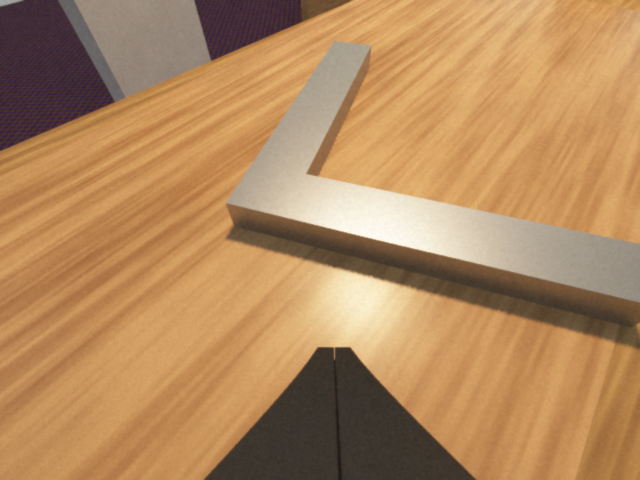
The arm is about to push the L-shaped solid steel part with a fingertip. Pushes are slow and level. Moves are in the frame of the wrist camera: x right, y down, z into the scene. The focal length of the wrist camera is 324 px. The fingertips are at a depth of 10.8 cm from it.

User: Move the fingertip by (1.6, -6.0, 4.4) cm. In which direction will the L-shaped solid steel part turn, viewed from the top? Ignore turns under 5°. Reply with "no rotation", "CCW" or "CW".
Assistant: no rotation
